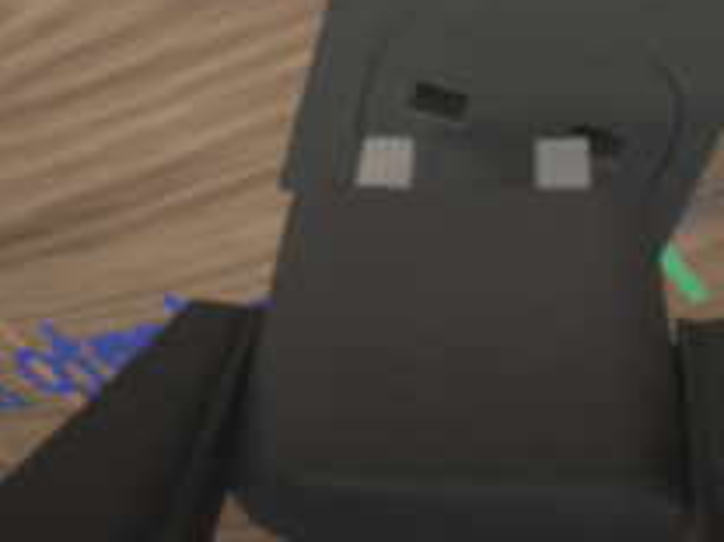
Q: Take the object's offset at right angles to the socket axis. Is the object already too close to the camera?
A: Yes

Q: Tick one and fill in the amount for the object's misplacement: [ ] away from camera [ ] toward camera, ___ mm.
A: Toward camera, 1.4 mm

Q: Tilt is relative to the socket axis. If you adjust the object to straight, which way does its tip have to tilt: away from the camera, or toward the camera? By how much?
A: Away from the camera, 10 degrees

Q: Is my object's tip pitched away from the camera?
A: No.

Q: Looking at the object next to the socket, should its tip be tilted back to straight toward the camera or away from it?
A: Its tip should be tilted back away from the camera.

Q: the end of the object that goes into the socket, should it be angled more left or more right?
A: right

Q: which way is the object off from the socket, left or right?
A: left

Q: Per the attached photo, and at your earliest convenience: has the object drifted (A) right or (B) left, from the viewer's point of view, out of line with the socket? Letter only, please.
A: B

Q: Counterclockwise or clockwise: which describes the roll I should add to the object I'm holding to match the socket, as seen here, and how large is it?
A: Clockwise, 18°.

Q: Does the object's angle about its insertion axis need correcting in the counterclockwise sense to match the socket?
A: No.
